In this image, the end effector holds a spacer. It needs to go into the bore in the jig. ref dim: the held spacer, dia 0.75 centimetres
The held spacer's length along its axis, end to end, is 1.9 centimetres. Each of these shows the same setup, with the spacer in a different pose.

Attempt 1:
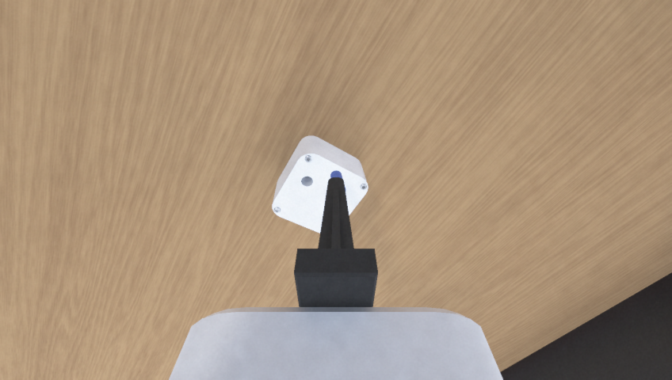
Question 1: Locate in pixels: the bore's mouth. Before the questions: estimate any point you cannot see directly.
(307, 181)

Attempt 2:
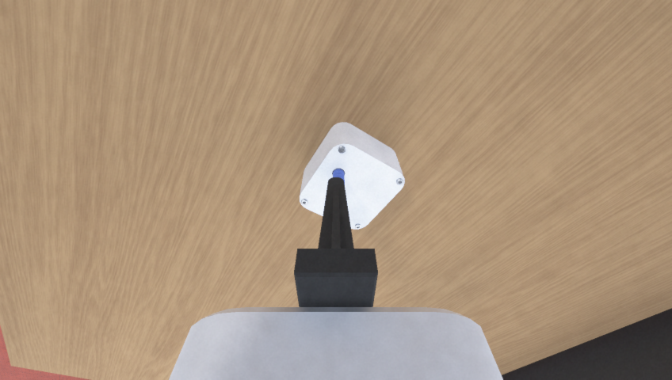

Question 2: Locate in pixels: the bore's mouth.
(338, 173)

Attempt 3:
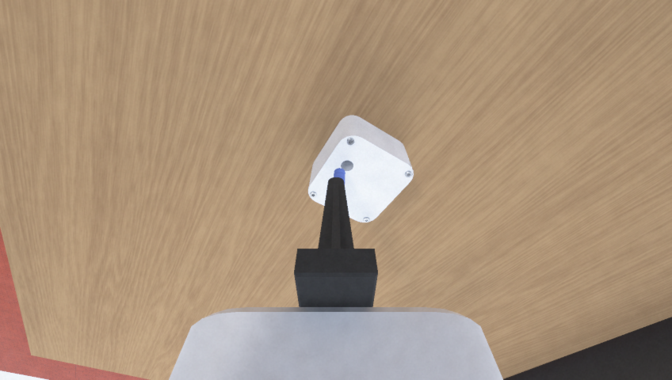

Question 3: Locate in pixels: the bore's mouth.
(347, 165)

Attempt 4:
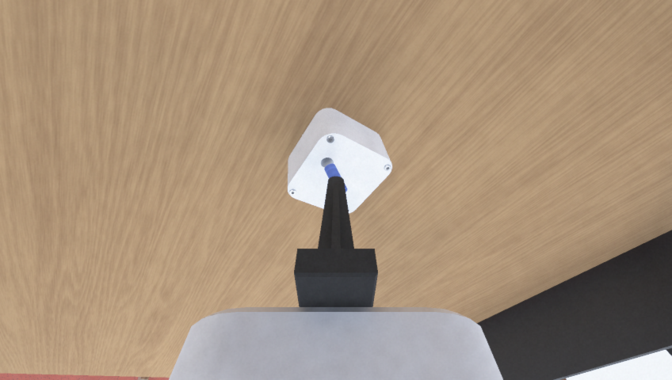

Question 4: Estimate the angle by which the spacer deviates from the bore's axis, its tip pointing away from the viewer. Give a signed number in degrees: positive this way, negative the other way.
-19.8

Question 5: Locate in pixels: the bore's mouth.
(327, 162)

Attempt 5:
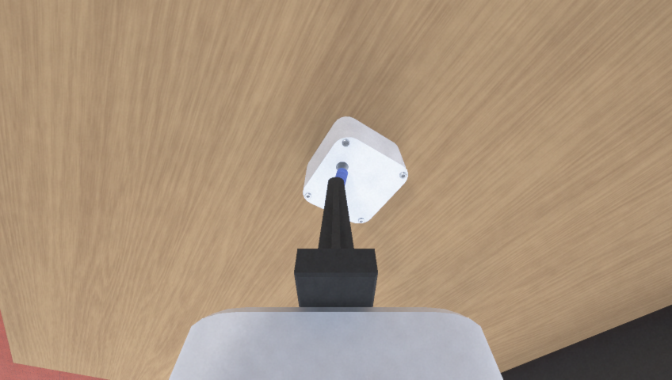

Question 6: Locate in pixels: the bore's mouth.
(342, 167)
